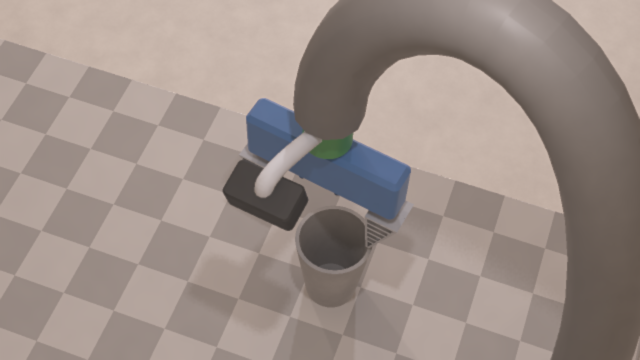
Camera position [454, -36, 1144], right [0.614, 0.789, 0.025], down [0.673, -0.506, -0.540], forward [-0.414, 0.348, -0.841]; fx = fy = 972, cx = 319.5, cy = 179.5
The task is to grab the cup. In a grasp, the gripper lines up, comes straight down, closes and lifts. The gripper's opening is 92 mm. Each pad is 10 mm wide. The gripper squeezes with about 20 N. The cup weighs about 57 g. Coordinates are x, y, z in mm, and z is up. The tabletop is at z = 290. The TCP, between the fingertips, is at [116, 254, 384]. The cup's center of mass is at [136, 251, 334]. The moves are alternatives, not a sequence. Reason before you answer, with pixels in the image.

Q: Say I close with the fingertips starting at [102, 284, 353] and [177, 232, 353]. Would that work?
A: Open fingertips: [338, 209] and [344, 297]
Their height above the table: 63 mm
Way in: clear.
The fingers overlap it by 28 mm from their tips.
Width at the pads: 68 mm
Once gripped, the pads press on it head-on.
Weight: about 57 g
Center of mass: [332, 263], 8 mm horizontally from the middle of where it's gripped
The pads can hold that.
Answer: Yes.

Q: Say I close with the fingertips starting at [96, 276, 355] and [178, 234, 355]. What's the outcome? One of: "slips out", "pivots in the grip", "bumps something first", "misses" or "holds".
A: Open fingertips: [327, 209] and [346, 296]
Their height above the table: 65 mm
Way in: clear.
The fingers overlap it by 26 mm from their tips.
Width at the pads: 69 mm
Once gripped, the pads press on it head-on.
Weight: about 57 g
Center of mass: [332, 263], 4 mm horizontally from the middle of where it's gripped
The pads can hold that.
Answer: holds
